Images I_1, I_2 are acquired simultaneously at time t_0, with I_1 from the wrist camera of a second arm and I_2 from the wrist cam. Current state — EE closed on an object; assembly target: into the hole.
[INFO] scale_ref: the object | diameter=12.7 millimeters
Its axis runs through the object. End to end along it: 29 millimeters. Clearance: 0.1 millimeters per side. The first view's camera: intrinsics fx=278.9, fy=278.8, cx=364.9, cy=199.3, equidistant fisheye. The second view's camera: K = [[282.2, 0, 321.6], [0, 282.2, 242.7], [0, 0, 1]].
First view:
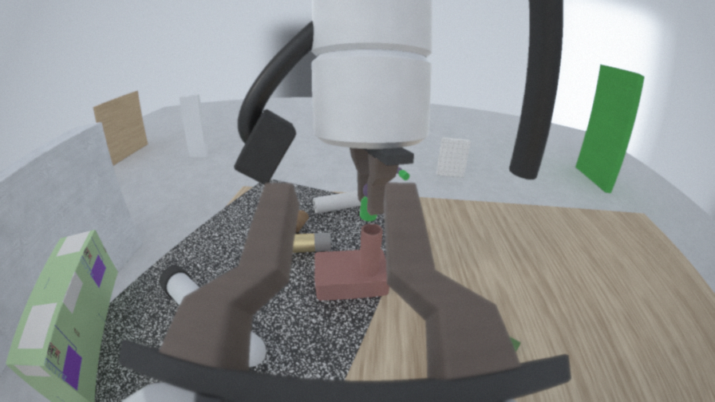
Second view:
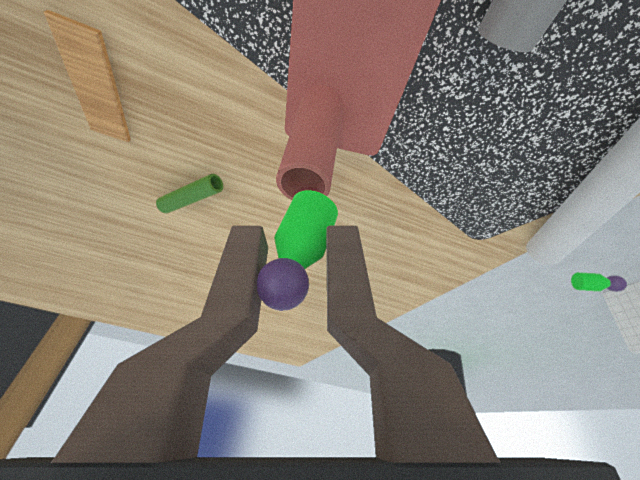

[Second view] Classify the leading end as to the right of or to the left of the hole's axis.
Right

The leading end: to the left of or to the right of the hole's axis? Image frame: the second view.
Right

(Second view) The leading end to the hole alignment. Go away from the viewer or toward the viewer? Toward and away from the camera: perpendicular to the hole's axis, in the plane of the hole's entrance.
Away

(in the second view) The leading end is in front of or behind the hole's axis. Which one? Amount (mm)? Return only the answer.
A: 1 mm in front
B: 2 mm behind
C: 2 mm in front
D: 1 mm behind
C

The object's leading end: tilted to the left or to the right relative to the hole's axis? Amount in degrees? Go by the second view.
9° right

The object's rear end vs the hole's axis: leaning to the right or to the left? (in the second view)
Left
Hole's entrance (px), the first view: (371,229)
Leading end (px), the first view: (368,215)
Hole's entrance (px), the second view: (303,185)
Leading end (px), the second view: (315,207)
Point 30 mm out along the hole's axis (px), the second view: (281,276)
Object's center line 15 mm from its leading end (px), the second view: (296,252)
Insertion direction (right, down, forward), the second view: [0.13, -0.81, 0.57]
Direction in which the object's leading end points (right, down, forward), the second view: [0.28, -0.78, 0.56]
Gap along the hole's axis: 9 mm
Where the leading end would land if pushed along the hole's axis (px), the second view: (320,183)
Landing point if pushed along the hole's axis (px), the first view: (367,226)

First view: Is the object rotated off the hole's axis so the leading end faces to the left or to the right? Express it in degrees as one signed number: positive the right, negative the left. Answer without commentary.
-3
